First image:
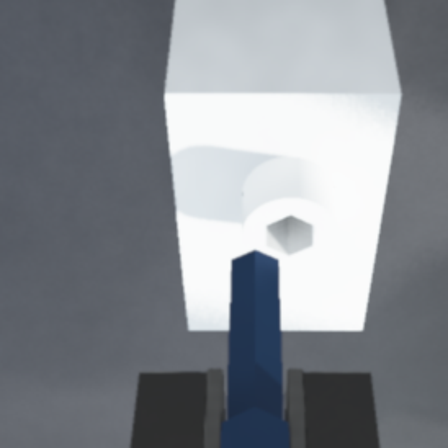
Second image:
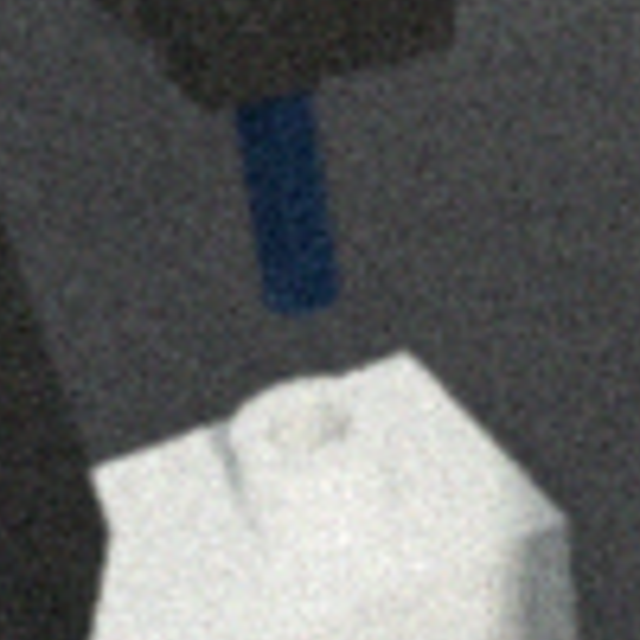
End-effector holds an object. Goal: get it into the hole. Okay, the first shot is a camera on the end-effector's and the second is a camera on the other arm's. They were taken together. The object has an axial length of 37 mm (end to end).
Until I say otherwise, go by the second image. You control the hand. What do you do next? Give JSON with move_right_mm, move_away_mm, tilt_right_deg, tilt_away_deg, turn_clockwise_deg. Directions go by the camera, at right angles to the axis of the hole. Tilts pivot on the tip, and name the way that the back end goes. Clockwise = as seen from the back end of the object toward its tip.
{"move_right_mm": -1.2, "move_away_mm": -5.4, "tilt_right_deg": 0, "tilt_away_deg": 0, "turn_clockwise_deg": 0}
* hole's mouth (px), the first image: [289, 236]
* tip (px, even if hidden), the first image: [255, 266]
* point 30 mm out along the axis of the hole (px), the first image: [296, 417]
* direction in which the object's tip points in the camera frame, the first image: [0.00, -0.81, 0.59]
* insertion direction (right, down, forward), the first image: [0.00, -0.81, 0.59]
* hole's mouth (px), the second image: [309, 424]
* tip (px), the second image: [304, 299]
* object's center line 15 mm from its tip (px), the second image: [280, 144]
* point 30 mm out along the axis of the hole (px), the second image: [260, 111]
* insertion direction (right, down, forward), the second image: [0.04, 0.84, 0.53]
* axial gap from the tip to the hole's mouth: 8.8 mm
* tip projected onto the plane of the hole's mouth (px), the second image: [317, 385]
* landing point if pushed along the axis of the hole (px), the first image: [255, 219]
